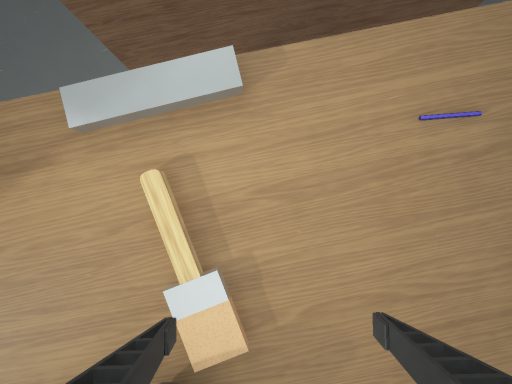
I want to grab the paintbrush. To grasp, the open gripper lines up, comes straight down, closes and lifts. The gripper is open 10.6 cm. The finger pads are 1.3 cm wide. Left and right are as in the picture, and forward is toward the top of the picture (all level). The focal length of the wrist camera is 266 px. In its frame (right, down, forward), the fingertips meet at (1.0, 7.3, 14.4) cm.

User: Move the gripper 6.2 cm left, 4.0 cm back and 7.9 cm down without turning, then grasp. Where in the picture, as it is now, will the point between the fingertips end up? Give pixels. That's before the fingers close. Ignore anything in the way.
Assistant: (193, 327)

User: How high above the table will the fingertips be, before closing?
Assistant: 0.8 cm

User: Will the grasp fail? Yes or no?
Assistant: No

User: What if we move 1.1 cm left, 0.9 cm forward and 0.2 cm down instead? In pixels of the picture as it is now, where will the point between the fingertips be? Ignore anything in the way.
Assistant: (254, 309)

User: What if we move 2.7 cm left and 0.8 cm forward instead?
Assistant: (225, 311)

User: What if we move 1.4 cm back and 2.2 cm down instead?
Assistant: (272, 331)

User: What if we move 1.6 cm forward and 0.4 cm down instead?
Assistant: (274, 293)

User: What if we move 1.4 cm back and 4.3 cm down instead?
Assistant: (270, 316)

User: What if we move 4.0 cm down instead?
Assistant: (270, 297)

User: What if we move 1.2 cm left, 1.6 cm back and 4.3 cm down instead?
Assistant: (252, 318)
